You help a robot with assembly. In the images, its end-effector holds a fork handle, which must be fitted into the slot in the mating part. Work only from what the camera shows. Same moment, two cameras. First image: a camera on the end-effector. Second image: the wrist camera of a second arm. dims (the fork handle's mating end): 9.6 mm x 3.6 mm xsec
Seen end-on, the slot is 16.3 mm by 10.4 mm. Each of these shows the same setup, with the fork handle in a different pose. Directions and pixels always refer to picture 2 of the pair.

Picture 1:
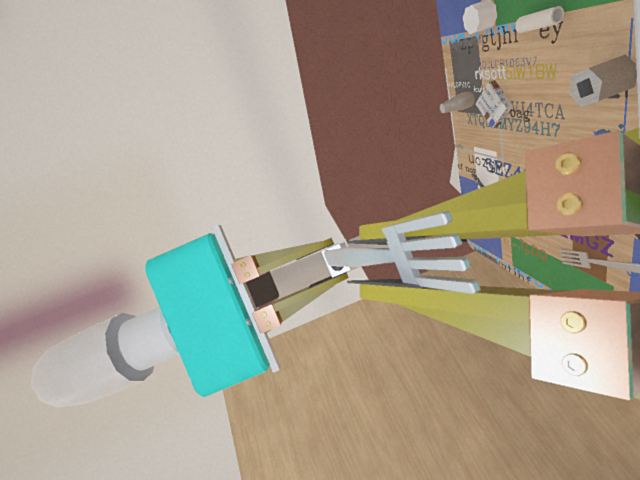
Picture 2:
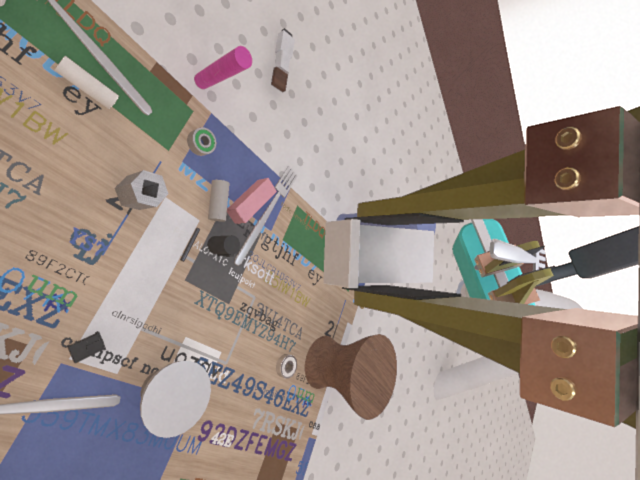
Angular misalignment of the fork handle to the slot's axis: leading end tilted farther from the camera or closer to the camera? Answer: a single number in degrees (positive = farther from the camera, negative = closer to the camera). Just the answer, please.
-21
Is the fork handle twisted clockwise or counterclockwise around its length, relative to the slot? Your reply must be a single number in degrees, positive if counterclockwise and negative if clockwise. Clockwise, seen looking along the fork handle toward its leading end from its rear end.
-1
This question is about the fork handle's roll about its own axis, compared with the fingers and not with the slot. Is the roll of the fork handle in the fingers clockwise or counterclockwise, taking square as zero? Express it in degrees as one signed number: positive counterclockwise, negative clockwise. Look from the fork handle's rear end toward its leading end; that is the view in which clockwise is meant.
23
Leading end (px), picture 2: (492, 247)

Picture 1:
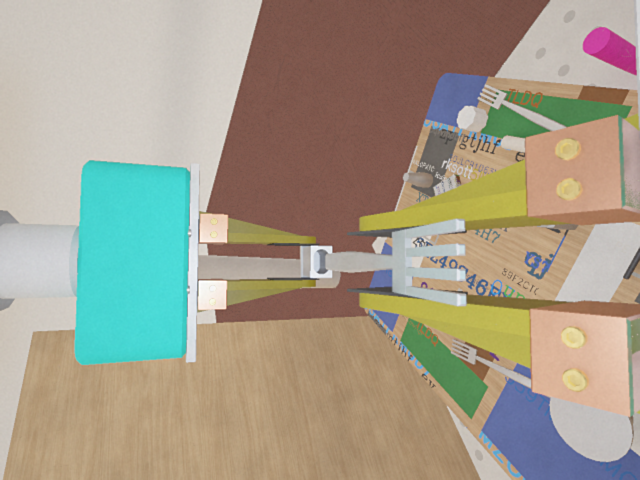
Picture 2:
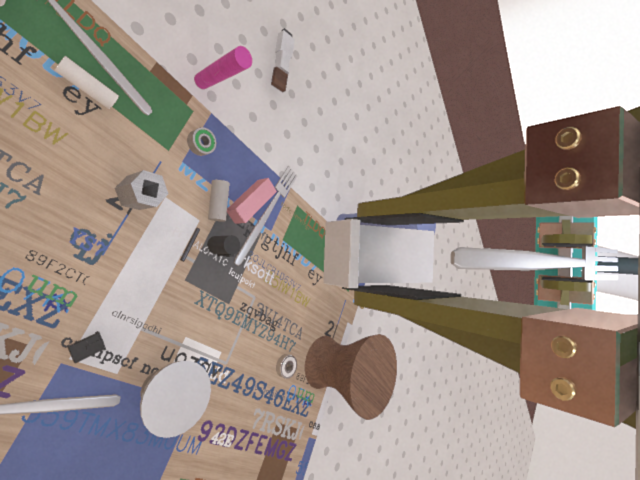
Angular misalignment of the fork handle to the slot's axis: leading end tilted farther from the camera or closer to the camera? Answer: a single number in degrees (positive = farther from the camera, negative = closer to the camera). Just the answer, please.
0
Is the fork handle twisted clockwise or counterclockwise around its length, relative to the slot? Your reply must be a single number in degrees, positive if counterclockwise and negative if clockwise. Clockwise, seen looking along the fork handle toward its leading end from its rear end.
0
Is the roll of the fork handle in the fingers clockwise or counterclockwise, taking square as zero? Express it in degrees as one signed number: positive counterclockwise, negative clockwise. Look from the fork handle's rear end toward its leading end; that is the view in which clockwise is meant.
0
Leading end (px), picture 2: (452, 257)
